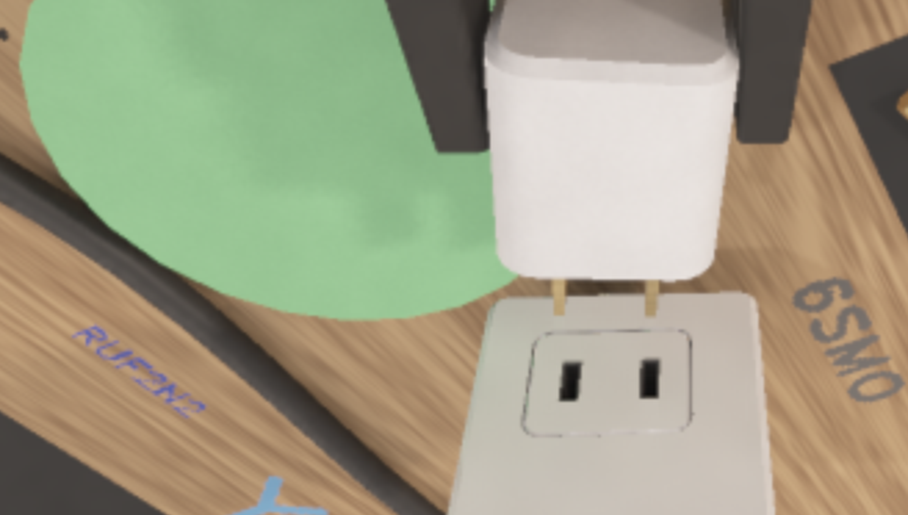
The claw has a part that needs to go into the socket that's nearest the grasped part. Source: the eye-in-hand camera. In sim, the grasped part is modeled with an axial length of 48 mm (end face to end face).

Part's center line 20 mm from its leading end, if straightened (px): (595, 195)
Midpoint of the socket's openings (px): (610, 379)
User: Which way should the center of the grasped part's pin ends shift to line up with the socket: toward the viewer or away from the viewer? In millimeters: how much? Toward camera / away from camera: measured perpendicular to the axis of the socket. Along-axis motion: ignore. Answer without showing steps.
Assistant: Away, 5 mm
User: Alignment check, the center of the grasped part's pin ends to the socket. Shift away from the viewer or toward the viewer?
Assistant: Away
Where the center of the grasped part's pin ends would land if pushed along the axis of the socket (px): (615, 405)
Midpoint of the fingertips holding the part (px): (616, 109)
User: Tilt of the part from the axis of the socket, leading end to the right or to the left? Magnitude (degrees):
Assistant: Left, 5 degrees
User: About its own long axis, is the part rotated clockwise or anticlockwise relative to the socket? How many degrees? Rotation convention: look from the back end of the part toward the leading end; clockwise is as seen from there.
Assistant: Anticlockwise, 2 degrees
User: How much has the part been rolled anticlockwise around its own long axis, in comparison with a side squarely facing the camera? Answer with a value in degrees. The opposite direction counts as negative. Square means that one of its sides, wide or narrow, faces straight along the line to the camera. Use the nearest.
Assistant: 0
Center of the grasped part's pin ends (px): (605, 301)
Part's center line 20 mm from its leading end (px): (609, 196)
